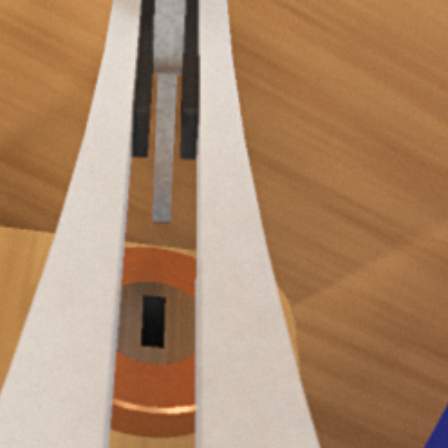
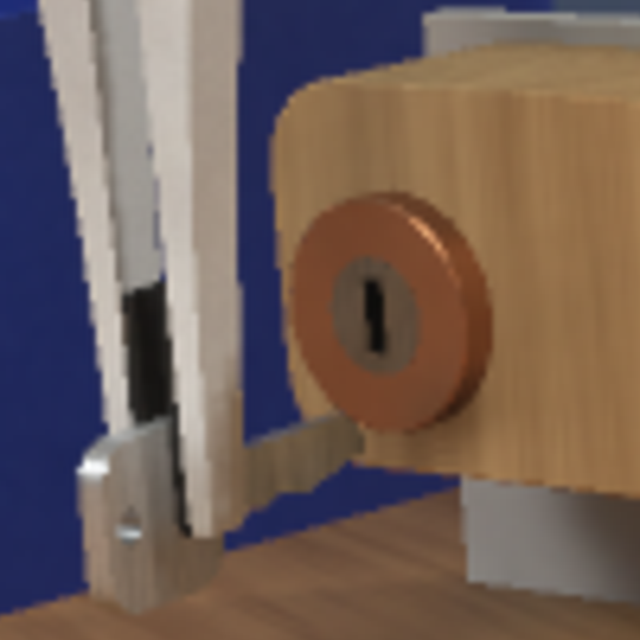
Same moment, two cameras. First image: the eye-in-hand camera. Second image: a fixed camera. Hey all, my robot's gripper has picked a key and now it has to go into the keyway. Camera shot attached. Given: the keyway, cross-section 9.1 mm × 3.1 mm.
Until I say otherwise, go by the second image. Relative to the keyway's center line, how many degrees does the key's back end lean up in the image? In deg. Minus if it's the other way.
-1
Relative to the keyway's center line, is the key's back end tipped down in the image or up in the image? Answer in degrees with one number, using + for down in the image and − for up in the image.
1
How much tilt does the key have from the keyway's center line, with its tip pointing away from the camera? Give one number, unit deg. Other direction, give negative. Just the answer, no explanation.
6
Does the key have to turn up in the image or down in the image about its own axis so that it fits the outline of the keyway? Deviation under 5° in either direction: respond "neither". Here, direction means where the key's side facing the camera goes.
neither
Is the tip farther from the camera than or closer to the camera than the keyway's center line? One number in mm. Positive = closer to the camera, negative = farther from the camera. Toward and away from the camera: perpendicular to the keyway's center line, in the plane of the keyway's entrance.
-4
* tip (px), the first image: [161, 217]
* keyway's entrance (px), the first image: [153, 321]
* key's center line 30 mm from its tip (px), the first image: [169, 32]
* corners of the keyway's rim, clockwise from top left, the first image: [143, 294], [165, 297], [164, 349], [140, 346]
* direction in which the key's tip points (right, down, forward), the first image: [-0.04, 0.85, 0.53]
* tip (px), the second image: [355, 443]
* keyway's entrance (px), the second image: [375, 316]
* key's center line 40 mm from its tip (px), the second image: [141, 518]
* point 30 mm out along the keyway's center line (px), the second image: [197, 366]
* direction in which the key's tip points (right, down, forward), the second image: [0.48, -0.19, 0.85]
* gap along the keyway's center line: 5 mm
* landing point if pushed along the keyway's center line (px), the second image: [385, 434]
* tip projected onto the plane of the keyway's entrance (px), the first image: [156, 245]
